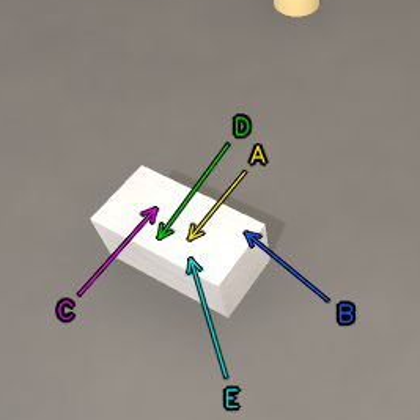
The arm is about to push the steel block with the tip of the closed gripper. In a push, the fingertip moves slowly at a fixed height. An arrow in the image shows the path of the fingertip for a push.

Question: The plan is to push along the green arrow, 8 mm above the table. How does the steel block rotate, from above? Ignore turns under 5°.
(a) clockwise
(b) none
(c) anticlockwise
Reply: c
